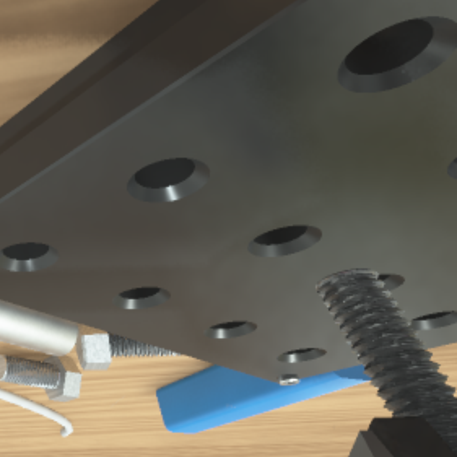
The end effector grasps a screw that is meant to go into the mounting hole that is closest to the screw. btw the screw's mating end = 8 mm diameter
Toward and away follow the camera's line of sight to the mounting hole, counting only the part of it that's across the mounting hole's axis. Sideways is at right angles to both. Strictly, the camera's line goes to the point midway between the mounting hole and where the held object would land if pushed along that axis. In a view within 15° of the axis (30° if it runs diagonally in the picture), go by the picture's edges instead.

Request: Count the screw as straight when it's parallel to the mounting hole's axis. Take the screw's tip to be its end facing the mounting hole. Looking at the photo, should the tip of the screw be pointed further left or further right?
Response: It should be pointed further right.

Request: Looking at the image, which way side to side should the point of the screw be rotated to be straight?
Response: Right

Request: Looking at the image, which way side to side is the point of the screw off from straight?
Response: Left

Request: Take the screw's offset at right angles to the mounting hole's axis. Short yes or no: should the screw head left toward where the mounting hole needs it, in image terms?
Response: Yes

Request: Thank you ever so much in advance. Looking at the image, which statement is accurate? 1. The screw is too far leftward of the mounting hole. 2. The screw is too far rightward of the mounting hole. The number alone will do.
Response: 2

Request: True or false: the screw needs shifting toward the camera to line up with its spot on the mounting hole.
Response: False

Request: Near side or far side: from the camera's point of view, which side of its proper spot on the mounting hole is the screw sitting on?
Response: Near side
